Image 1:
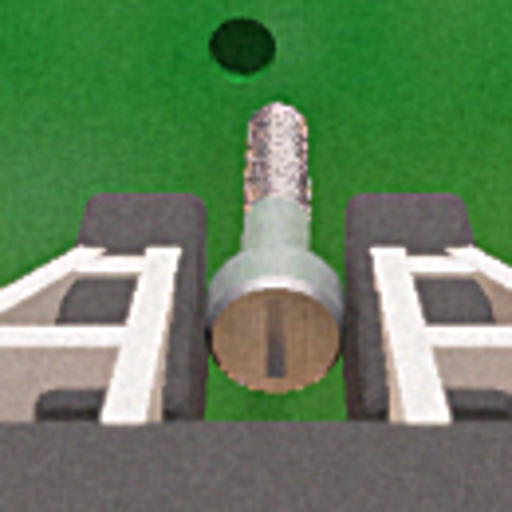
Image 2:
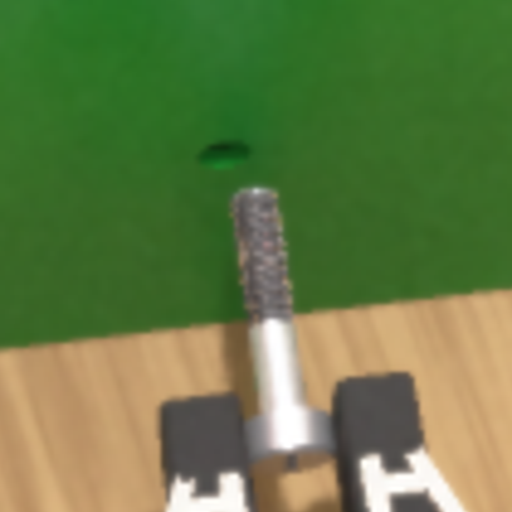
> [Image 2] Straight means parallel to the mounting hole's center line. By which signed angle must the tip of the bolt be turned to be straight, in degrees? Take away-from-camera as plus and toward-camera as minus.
+8°
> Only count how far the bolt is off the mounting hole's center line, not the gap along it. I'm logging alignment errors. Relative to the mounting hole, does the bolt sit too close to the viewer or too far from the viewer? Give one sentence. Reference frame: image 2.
It sits too far from the viewer.
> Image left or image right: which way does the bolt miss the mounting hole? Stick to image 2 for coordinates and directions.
Image right
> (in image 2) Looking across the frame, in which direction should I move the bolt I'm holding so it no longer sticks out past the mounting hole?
To the left.
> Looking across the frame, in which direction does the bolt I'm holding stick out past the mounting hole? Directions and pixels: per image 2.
To the right.
